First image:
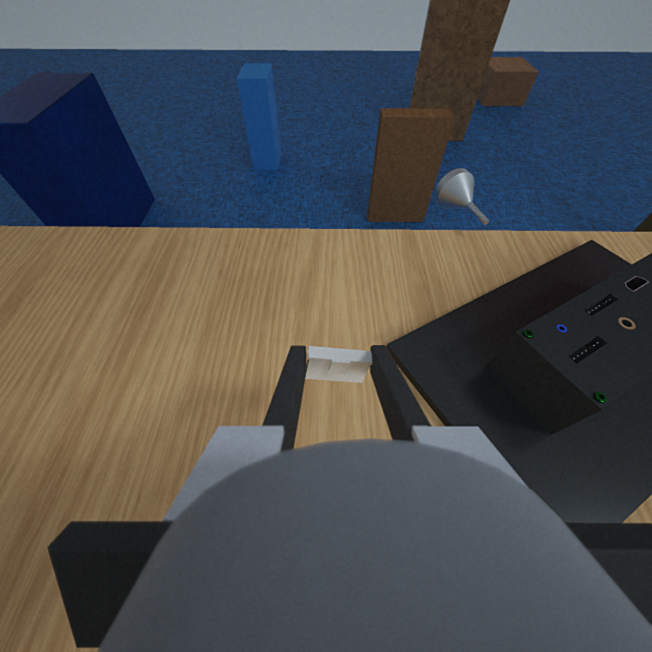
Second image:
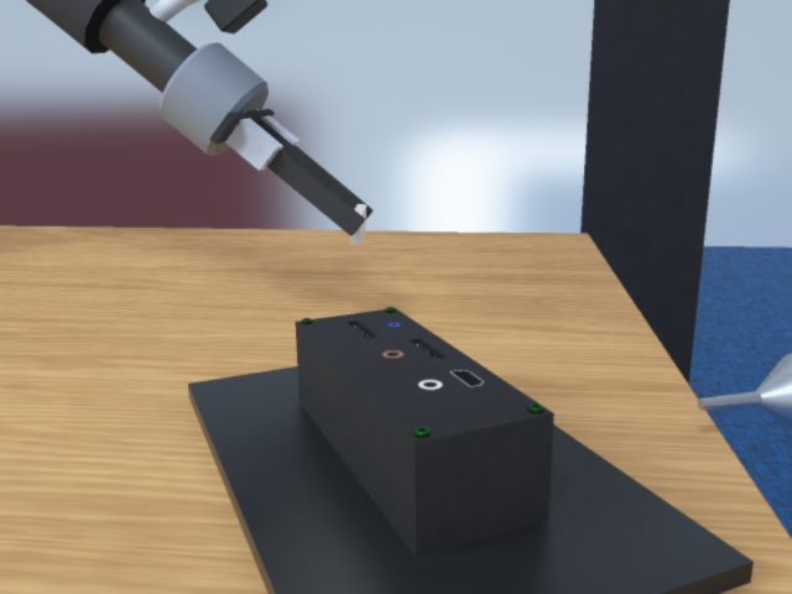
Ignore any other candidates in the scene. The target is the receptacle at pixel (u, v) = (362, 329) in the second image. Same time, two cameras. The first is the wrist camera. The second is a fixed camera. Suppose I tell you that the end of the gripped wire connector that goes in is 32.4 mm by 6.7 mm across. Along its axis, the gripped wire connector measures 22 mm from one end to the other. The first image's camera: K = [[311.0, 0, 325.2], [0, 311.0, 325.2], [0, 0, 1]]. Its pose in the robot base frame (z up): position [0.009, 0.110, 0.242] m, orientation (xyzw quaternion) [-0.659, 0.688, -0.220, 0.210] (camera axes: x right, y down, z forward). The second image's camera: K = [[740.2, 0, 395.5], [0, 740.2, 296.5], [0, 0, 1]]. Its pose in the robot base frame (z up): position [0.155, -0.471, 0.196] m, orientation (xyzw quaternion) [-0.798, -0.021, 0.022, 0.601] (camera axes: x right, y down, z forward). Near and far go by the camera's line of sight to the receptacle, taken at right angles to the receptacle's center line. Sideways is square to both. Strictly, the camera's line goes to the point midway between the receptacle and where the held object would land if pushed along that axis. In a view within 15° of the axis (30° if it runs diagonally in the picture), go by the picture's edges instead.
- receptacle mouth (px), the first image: [587, 349]
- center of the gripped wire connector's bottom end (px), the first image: [333, 375]
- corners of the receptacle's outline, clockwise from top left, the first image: [567, 355], [597, 335], [607, 343], [576, 363]
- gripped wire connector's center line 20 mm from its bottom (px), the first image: [340, 356]
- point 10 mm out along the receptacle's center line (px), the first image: [598, 341]
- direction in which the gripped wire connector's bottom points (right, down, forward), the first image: [-0.15, 0.63, 0.76]
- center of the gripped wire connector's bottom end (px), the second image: [358, 237]
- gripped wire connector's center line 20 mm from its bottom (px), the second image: [358, 213]
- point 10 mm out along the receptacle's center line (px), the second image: [362, 312]
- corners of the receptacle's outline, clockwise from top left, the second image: [347, 322], [358, 320], [378, 337], [367, 338]
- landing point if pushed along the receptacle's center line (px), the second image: [358, 260]
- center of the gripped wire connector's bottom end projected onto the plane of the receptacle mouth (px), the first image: [333, 388]
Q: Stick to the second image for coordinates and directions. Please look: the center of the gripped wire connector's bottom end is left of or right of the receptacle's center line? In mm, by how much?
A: left, 1.3 mm
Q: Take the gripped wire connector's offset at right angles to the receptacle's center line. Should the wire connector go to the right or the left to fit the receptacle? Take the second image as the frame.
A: It should go to the right.
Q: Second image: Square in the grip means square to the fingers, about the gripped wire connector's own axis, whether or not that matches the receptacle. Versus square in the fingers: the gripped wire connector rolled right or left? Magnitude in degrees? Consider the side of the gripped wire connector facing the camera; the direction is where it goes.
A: 0 deg
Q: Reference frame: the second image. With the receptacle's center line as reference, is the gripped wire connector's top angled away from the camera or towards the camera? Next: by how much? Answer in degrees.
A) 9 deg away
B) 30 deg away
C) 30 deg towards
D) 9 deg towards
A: D
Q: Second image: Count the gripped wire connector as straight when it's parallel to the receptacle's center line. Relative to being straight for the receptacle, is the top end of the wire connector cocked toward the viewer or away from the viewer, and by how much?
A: Toward the viewer, 9°
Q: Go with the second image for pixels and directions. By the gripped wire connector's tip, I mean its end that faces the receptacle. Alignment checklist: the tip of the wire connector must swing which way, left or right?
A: right
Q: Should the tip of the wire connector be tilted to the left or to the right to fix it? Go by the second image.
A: The tip should be tilted to the right.
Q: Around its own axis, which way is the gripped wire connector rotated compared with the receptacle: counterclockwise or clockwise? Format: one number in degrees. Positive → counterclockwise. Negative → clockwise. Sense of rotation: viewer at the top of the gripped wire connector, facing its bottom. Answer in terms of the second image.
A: -30
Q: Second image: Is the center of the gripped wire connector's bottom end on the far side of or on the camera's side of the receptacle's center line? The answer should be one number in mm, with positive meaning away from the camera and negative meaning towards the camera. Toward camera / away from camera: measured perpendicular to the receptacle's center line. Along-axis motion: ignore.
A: 174.4
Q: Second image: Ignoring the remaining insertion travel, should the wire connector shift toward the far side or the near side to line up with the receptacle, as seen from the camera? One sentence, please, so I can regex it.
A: It should shift toward the near side.
